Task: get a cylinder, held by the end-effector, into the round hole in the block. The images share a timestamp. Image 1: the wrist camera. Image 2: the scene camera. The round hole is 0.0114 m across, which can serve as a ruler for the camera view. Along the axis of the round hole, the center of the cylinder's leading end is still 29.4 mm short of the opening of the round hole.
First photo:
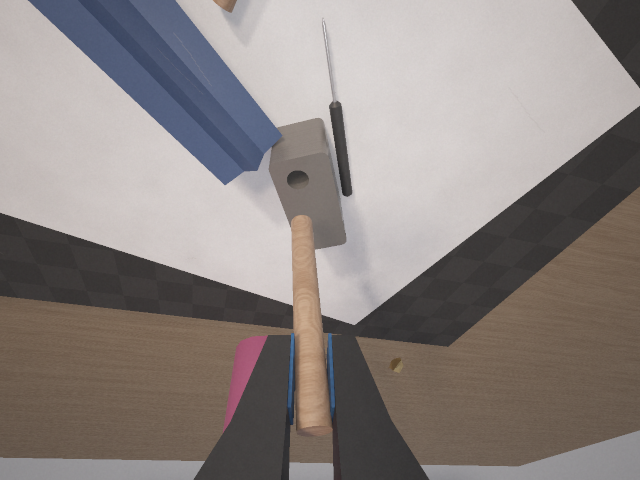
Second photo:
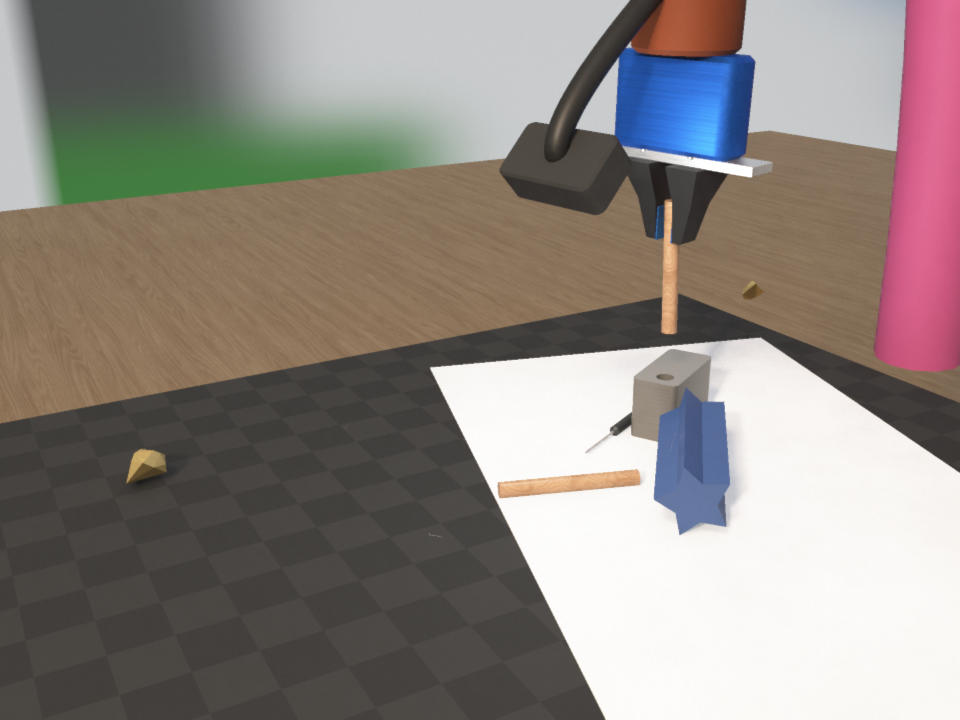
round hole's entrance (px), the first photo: [297, 180]
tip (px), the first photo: [301, 223]
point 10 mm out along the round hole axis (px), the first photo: [297, 191]
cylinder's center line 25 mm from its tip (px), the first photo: [304, 264]
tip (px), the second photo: [669, 331]
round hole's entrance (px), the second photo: [665, 377]
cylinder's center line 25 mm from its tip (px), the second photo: [670, 293]
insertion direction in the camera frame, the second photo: [0.01, 0.93, 0.36]
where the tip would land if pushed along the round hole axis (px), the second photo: [666, 374]
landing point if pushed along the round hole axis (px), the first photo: [301, 186]
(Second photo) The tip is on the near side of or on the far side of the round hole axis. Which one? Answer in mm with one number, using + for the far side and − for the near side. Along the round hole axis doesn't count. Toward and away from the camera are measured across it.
4
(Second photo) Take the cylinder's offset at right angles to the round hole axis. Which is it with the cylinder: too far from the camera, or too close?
Too far from the camera, 4 mm.
